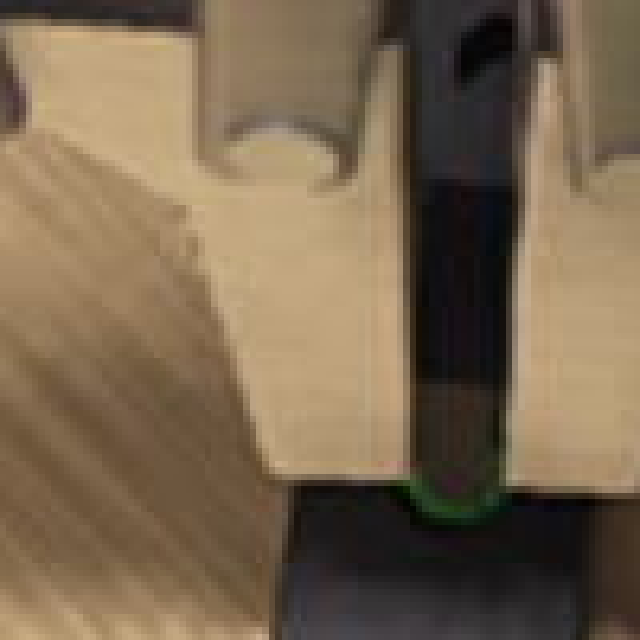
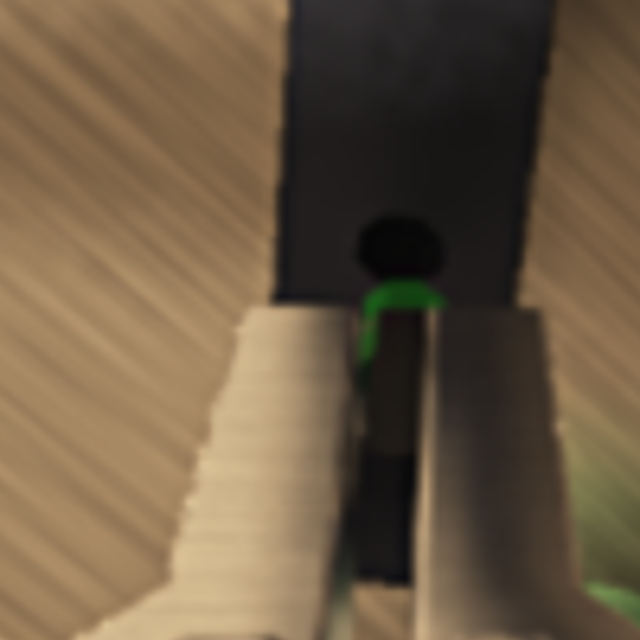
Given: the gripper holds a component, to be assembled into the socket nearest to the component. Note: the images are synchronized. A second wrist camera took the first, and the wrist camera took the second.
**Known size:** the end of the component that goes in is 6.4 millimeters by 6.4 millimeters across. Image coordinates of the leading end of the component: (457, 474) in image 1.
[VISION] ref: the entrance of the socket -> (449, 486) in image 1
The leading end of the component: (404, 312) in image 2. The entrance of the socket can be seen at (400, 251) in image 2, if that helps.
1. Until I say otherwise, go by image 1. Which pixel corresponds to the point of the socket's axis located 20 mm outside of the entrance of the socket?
(416, 368)

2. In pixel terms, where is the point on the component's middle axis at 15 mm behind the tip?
(460, 373)

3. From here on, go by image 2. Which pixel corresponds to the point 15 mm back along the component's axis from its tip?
(396, 425)

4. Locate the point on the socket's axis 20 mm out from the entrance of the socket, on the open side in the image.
(363, 404)

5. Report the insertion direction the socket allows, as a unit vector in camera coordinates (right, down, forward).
[0.10, -0.54, 0.84]

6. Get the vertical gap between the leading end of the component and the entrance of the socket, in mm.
6.3

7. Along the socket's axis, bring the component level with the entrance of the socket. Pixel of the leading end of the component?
(415, 267)

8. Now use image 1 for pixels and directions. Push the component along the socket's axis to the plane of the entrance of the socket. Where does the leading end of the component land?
(466, 507)

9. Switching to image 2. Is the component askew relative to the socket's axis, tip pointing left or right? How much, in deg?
5.2 deg left

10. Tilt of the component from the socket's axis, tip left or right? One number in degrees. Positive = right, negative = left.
-5.2

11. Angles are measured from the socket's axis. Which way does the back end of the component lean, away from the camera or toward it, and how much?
Toward the camera, 3.9 degrees.

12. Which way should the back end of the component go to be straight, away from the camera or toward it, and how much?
Away from the camera, 3.9 degrees.

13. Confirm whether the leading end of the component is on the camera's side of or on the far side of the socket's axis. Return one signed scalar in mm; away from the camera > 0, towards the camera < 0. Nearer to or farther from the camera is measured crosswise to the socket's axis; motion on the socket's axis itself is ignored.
1.2

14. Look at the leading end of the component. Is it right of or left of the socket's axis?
Right

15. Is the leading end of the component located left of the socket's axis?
No

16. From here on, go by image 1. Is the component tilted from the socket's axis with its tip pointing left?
Yes

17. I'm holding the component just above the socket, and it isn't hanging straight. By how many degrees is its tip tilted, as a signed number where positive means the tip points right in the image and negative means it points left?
-6.4°

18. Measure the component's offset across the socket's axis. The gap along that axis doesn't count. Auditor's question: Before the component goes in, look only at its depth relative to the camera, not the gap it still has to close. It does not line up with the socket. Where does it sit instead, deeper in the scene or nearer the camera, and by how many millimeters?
Nearer the camera, 1.8 mm
